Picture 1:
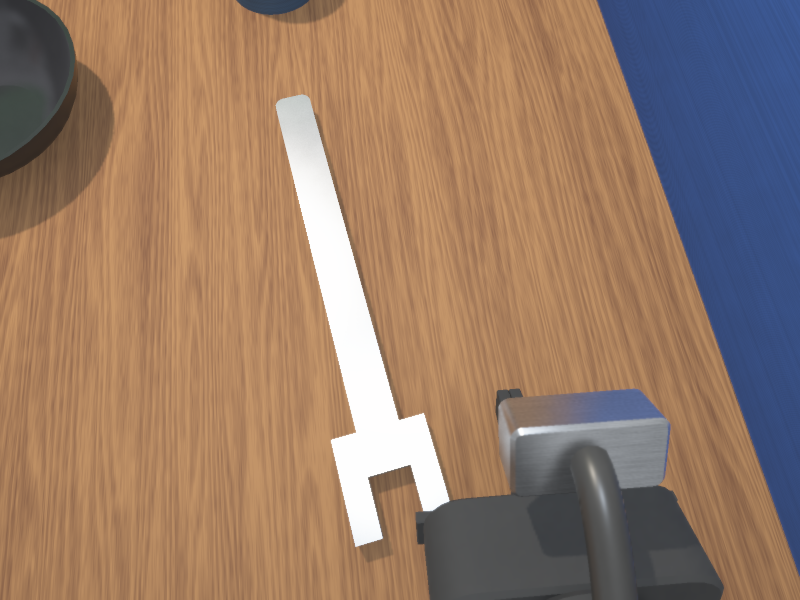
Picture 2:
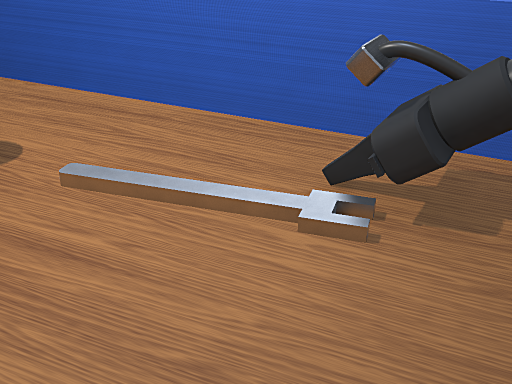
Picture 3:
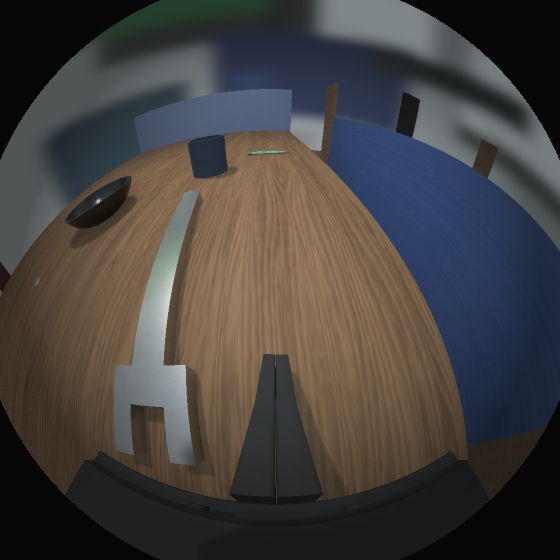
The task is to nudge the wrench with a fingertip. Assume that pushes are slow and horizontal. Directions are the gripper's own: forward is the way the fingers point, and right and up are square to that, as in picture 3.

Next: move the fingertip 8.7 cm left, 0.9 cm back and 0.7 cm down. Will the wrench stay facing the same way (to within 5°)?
No.

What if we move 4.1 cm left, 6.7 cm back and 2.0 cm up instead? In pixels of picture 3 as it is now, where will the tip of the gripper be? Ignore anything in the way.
(133, 436)

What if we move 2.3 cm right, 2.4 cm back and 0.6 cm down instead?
(322, 402)

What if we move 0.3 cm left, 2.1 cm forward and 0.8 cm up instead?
(271, 335)

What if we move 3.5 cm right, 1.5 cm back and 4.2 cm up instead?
(359, 307)
